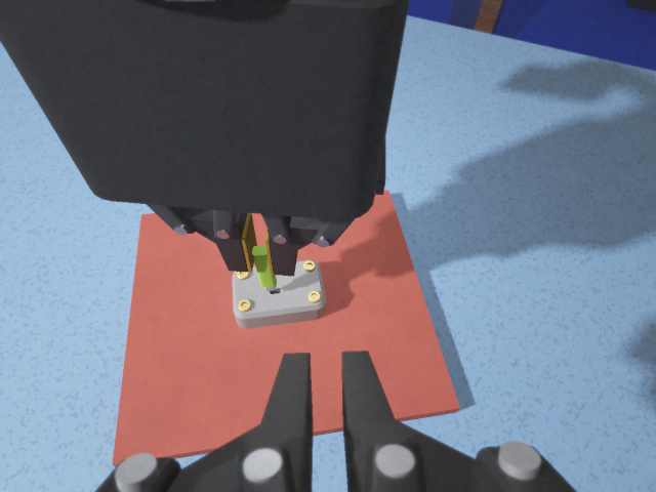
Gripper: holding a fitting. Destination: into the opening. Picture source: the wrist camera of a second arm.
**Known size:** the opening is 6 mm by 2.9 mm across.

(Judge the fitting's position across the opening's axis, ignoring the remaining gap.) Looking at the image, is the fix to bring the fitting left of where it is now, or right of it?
The fix is to bring it right.
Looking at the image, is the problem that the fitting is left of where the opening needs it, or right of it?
It's left of it.
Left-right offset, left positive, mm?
2.0 mm
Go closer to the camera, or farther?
Farther.
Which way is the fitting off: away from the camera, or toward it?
toward
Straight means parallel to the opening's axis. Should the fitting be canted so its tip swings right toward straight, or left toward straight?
Left
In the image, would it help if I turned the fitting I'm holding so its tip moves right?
No
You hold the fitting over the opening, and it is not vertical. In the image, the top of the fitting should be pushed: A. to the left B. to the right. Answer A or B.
B
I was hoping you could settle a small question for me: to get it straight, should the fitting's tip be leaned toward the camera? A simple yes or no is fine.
No
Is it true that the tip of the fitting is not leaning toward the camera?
No
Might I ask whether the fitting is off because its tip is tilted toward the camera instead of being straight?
Yes
